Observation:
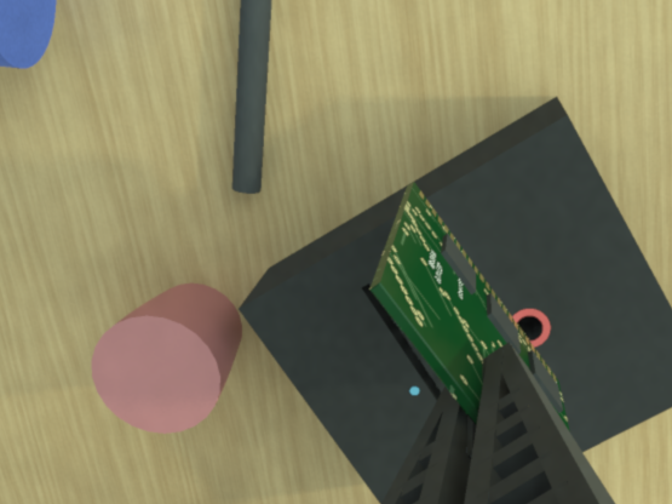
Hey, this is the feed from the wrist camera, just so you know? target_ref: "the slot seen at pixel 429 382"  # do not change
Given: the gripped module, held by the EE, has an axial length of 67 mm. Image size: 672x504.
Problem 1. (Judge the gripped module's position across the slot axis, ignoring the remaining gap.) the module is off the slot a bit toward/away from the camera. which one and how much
toward, 24.8 mm
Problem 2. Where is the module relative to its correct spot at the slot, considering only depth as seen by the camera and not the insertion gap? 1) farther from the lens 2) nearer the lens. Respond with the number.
2
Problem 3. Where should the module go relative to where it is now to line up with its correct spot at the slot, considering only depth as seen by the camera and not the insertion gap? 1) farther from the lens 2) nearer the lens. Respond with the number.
1
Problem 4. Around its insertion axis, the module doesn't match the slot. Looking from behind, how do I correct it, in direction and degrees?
Clockwise by 5°
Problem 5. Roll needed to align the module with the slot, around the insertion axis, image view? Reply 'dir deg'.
cw 5
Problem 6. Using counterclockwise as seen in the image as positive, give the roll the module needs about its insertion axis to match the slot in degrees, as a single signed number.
-5
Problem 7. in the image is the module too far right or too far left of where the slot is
too far right
